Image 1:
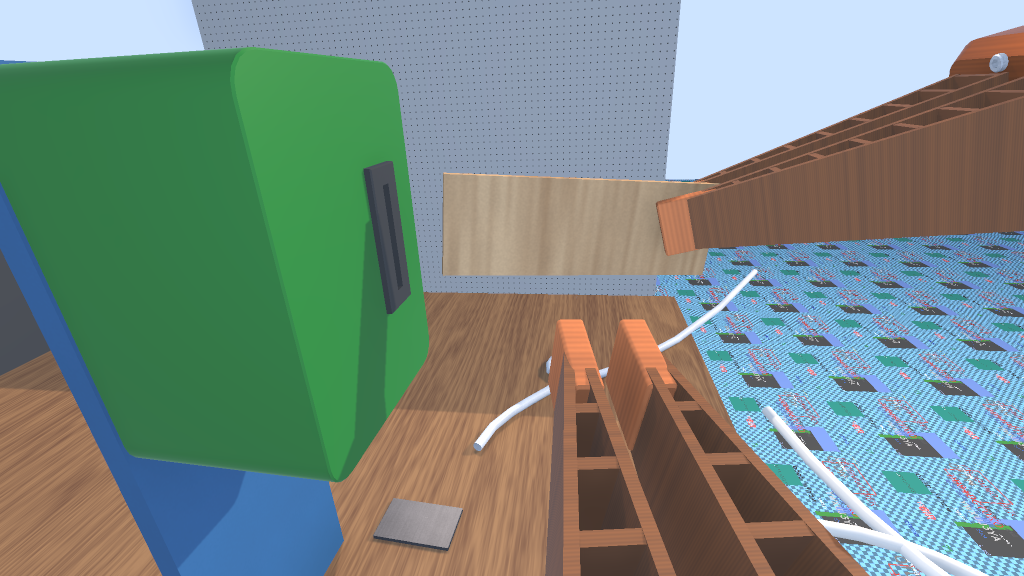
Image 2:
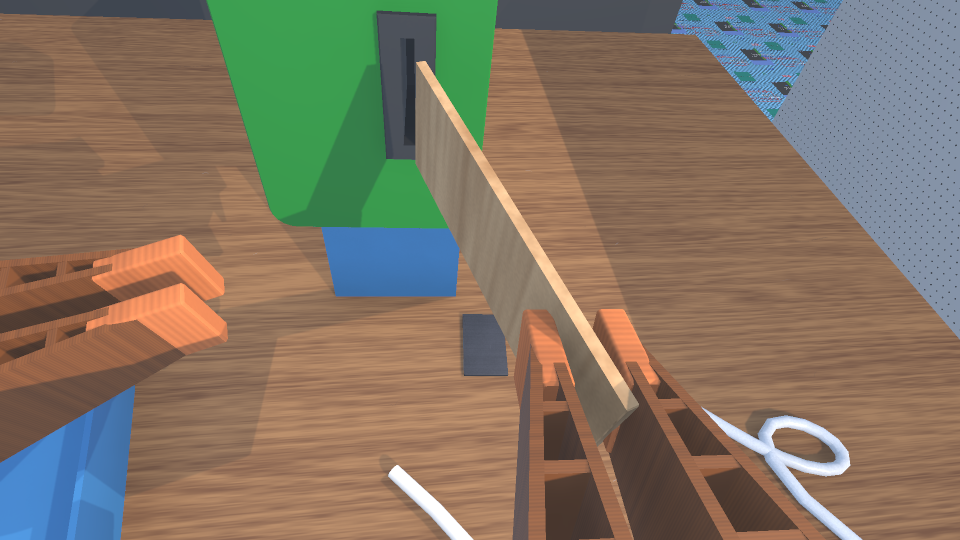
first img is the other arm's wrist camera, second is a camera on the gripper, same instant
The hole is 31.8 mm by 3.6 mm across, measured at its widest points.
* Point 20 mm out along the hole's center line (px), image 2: [406, 138]
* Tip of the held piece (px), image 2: [419, 116]
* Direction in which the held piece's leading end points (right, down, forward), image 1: [-0.98, 0.01, -0.19]
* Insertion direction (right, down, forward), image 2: [-0.06, -0.76, 0.65]
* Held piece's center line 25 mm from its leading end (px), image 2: [457, 184]
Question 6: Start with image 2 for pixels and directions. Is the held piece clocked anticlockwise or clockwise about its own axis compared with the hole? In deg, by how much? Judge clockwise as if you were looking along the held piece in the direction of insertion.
0 degrees
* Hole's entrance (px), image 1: [393, 238]
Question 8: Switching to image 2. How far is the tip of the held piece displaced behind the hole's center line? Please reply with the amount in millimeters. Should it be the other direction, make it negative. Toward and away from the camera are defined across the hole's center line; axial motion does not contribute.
-3
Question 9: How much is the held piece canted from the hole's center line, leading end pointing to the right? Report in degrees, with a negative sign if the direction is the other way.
-21
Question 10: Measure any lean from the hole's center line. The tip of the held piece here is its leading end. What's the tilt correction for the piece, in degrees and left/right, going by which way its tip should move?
21° right
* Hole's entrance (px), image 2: [408, 96]
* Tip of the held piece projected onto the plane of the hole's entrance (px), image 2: [420, 86]
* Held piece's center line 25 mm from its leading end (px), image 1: [525, 227]
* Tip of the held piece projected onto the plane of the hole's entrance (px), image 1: [396, 225]
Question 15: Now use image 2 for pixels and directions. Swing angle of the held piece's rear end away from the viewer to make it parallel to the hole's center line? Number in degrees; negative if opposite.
-5
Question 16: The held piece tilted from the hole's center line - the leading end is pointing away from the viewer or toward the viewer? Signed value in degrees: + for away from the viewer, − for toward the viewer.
-5
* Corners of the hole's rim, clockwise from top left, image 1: [382, 185], [388, 183], [402, 285], [398, 290]
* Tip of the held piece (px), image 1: [442, 226]
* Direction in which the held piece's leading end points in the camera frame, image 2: [-0.40, -0.77, 0.49]
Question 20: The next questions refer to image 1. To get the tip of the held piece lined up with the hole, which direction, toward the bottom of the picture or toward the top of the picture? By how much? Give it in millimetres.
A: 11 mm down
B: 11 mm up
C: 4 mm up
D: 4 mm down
D
